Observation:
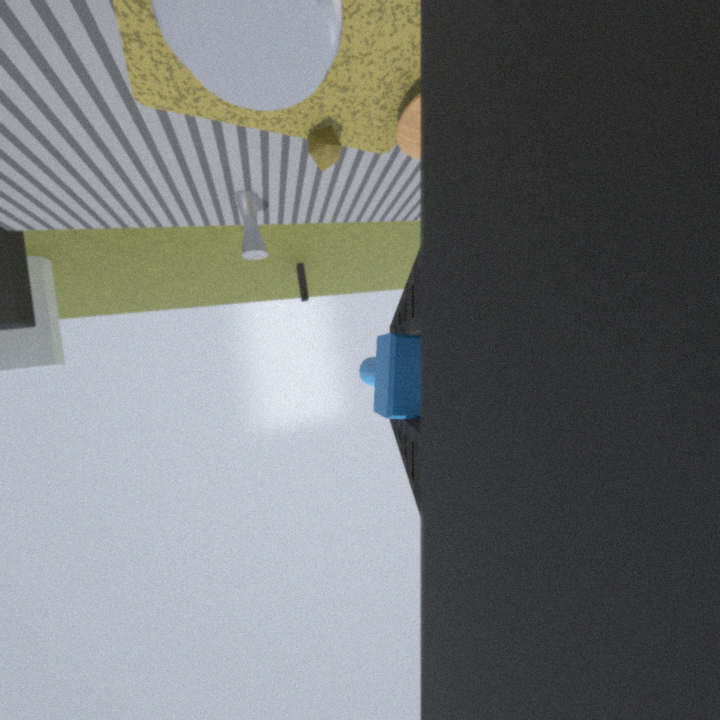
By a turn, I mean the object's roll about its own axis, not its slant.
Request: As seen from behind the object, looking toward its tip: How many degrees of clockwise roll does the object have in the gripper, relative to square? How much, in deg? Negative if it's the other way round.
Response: 3
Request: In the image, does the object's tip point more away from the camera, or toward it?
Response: away
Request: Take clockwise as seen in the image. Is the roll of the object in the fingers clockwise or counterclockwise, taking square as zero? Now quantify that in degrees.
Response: clockwise, 3 degrees
